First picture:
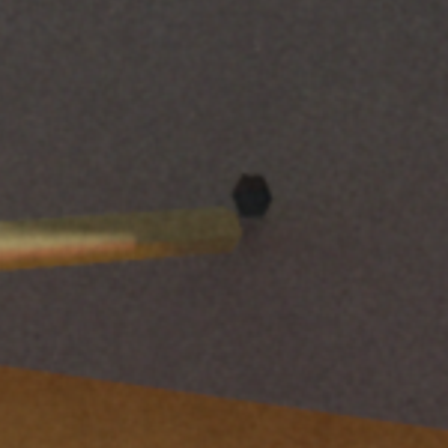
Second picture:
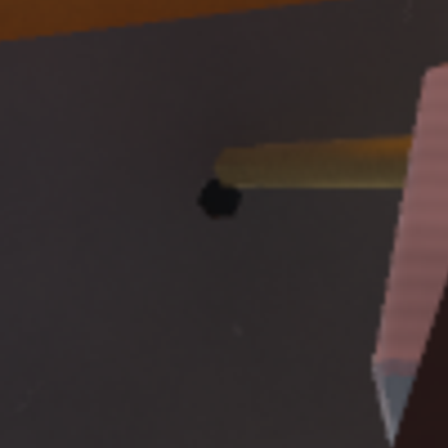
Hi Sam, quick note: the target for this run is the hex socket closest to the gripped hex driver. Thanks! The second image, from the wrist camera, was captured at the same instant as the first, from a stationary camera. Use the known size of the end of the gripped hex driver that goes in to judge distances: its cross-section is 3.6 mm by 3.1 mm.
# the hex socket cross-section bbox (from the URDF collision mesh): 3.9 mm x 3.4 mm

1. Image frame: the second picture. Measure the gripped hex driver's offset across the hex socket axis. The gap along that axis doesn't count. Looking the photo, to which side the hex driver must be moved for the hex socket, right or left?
Left

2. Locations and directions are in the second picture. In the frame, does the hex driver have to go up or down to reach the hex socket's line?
It has to go down in the frame.

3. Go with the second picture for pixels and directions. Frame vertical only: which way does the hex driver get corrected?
Toward the bottom

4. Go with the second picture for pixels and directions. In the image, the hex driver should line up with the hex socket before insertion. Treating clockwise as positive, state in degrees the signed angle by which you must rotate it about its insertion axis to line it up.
-10°

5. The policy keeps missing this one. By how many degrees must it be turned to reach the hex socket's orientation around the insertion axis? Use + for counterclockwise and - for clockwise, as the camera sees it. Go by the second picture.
10°

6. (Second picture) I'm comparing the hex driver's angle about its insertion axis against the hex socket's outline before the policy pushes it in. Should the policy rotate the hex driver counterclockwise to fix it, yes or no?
Yes.

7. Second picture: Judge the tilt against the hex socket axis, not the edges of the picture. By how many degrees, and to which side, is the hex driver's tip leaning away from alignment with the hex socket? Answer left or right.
19 degrees, left

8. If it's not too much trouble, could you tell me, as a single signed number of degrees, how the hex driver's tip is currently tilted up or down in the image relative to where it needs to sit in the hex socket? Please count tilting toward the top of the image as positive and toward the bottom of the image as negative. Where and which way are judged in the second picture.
-3°

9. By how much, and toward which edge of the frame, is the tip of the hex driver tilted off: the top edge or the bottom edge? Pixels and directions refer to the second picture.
3° toward the bottom edge
